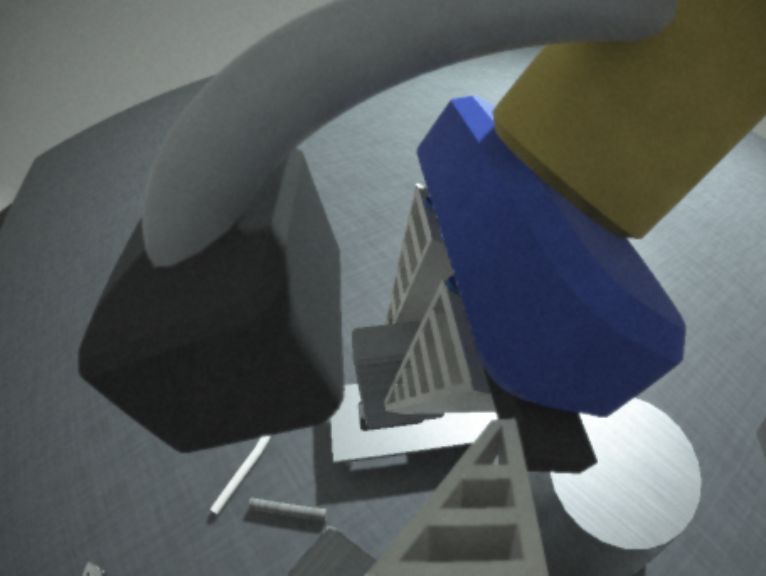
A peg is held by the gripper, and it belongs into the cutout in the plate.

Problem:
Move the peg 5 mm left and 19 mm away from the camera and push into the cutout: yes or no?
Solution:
No. Swing the peg's tail end 3° towards the camera, pivoting on its bottom. Then make that move, and push it straight in.
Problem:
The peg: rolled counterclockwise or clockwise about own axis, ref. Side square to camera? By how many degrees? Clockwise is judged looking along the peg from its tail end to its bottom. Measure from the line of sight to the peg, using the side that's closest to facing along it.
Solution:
Counterclockwise, 4°
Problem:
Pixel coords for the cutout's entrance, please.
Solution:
(390, 412)
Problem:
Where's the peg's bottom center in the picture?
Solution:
(403, 407)
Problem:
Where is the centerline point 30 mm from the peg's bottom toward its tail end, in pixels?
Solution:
(399, 351)
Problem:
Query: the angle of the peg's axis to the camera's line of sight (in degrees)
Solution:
35°
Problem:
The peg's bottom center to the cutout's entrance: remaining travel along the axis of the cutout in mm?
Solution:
34 mm
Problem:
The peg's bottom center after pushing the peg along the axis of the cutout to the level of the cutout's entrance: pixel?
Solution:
(406, 448)
